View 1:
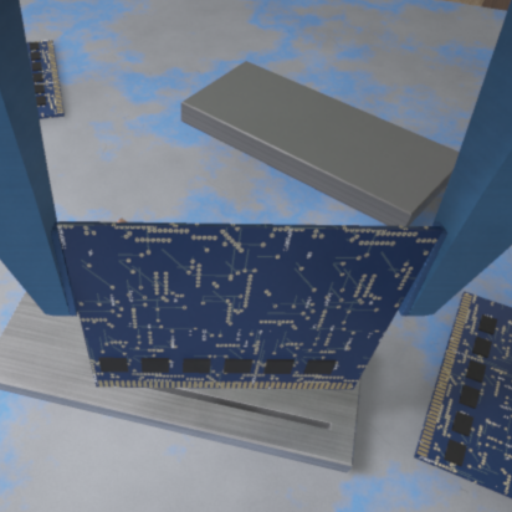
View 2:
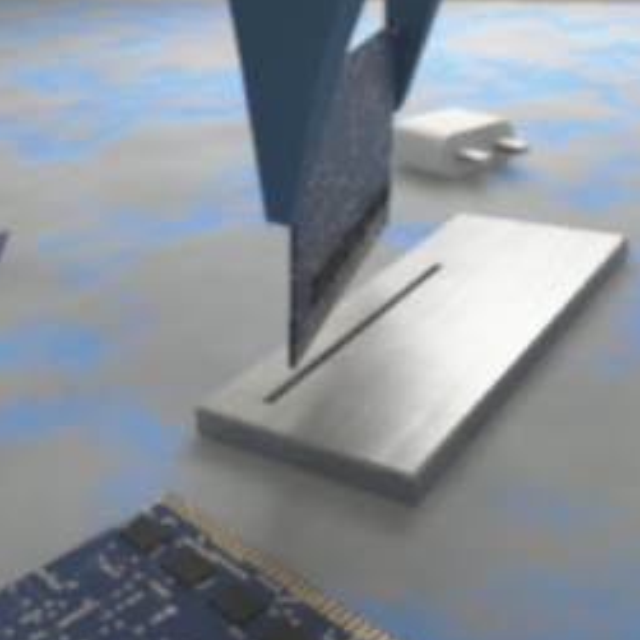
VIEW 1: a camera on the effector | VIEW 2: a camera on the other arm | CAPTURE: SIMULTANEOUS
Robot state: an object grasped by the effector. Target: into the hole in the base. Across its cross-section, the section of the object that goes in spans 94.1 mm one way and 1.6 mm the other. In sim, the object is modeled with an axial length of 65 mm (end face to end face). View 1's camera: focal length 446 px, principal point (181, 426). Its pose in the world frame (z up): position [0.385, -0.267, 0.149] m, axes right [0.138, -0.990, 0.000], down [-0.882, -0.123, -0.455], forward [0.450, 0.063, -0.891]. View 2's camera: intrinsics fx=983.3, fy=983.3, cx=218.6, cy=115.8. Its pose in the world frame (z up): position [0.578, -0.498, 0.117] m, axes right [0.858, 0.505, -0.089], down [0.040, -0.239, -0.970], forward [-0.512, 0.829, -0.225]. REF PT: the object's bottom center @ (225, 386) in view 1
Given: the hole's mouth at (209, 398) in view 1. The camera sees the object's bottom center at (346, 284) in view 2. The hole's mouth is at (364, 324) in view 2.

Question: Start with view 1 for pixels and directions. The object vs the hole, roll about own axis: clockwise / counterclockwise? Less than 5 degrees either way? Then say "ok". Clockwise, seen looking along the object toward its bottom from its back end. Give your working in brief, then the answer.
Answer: Across its bottom, its midline runs from (102, 385) to (346, 388)
Matched to the hole, that would run from (109, 361) to (348, 413)
So it's rolled about 15° counterclockwise
=> counterclockwise

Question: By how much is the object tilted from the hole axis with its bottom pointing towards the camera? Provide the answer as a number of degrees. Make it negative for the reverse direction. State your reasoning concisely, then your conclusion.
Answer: Bottom at (225, 386)
50 mm back along its center line: (243, 274)
If it were straight, that would be at (241, 286)
The difference has a component of 13.2 px farther from the camera
At about 2.75 px/mm, that's 13.2 / 2.75 = 4.8 mm
Its back end leans asin(4.8 / 50) = 6° that way, so its bottom points closer to the camera
=> 6

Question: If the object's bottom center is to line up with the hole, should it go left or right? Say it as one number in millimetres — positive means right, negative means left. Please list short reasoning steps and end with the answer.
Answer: Bottom at (225, 386), hole at (209, 398)
Gap along the axis ≈ 13.5 mm
Pushed straight in, it lands at (222, 405)
Its miss has a component of 13.2 px right
Scale that way ≈ 2.54 px/mm
Offset = 13.2 / 2.54 = 5.2 mm
=> -5.2

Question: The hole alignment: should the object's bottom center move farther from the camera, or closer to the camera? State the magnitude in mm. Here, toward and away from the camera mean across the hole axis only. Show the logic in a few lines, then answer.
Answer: View 1: bottom at (225, 386), hole at (209, 398)
View 2: bottom at (346, 284), hole at (364, 324)
Let g be the gap along the axis, d the offset away from view 1's camera, and s the offset to the right in view 1
s ≈ 5.2 mm
In view 1 it looks 4.9 mm out along the axis: 0.51 g + 0.86 d - 0.02 s = 4.9
In view 2 it looks 10.6 mm out along the axis: 0.9 g - 0.18 d - 0.39 s = 10.6
Solving: g = 13.6 mm, d = -2.2 mm
=> farther, 2.2 mm
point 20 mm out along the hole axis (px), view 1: (212, 370)
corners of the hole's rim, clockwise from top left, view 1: (99, 370), (327, 422), (327, 428), (97, 376)
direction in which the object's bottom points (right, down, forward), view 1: [-0.02, 0.54, 0.84]
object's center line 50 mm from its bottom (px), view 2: (351, 106)
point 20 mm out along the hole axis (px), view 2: (360, 256)
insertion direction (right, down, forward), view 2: [0.09, 0.97, 0.22]
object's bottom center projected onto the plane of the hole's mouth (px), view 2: (349, 330)

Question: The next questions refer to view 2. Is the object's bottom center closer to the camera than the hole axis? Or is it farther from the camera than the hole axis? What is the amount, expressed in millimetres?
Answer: closer, 3.8 mm

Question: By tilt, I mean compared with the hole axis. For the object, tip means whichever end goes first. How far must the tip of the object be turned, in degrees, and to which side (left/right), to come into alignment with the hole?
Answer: 5 degrees, right

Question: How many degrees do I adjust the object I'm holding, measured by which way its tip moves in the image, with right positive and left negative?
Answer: 5°
